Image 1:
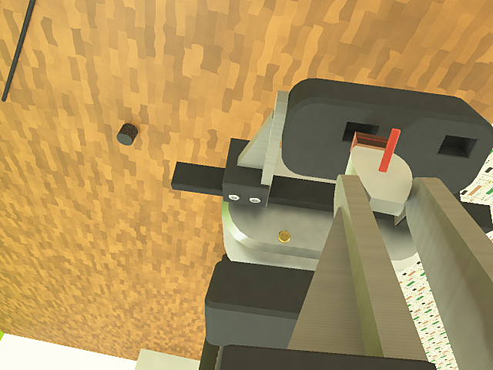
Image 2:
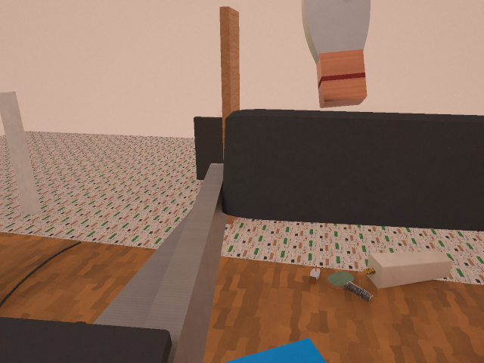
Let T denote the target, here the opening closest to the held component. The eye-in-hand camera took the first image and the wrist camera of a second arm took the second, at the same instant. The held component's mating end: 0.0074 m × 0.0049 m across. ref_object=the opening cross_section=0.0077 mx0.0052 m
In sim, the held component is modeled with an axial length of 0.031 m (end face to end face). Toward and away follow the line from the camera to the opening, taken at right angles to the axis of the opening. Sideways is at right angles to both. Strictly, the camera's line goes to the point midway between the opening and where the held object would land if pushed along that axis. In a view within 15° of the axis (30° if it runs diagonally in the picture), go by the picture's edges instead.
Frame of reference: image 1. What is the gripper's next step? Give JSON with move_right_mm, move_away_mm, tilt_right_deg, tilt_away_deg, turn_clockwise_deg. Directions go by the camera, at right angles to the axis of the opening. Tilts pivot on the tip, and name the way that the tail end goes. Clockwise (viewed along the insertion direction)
{"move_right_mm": -0.9, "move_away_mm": -1.5, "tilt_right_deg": 2, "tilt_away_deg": 9, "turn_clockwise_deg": 0}
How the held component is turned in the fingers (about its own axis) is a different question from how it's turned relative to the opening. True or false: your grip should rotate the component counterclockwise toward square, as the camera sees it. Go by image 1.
True
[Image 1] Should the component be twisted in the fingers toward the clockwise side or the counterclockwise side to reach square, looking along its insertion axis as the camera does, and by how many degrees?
the counterclockwise side, 8 degrees
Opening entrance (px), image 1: [360, 133]
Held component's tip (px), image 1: [367, 143]
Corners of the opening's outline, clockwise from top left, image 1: [347, 122], [378, 126], [372, 145], [342, 140]
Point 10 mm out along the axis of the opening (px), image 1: [367, 153]
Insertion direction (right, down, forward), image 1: [0.10, -0.56, 0.82]
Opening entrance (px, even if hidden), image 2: [331, 121]
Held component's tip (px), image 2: [342, 103]
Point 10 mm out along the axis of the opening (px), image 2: [334, 65]
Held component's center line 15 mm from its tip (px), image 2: [335, 21]
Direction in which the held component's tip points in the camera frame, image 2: [0.07, 1.00, -0.04]
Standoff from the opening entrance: 3 mm
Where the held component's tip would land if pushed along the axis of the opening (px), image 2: [341, 121]
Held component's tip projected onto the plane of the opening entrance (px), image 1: [365, 137]
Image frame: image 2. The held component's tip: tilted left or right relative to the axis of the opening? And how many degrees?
Right, 8 degrees
